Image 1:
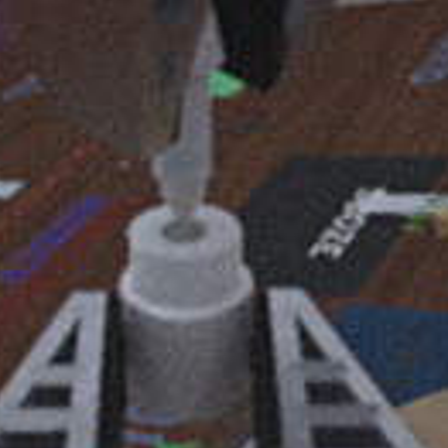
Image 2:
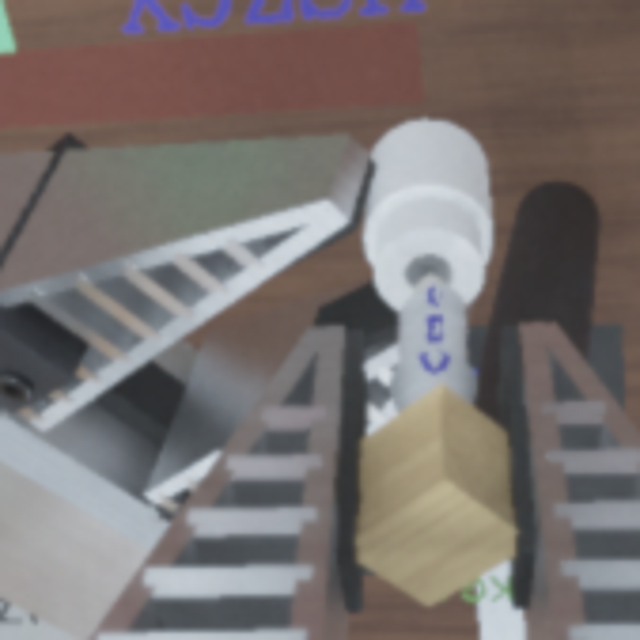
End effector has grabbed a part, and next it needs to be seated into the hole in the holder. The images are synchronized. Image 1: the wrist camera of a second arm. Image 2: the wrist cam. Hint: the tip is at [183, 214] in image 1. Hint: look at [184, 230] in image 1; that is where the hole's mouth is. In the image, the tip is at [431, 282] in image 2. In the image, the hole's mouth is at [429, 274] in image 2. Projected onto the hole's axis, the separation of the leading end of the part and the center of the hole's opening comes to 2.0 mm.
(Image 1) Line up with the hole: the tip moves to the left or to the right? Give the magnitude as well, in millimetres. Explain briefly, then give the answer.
Tip at [183, 214], hole at [184, 230]
Gap along the axis ≈ 2.0 mm
Pushed straight in, it lands at [184, 228]
Its miss has a component of 0.1 px to the left
Scale that way ≈ 8.19 px/mm
Offset = 0.1 / 8.19 = 0.0 mm
=> 0.0 mm
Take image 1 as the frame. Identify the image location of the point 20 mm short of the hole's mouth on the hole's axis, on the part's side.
[179, 70]
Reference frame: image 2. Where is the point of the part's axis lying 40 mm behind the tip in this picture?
[436, 528]
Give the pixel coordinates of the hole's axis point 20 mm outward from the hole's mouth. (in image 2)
[430, 381]
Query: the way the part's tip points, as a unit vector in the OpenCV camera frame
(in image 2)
[-0.01, -0.69, 0.72]
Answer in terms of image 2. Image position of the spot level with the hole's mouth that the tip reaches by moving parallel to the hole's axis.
[431, 273]
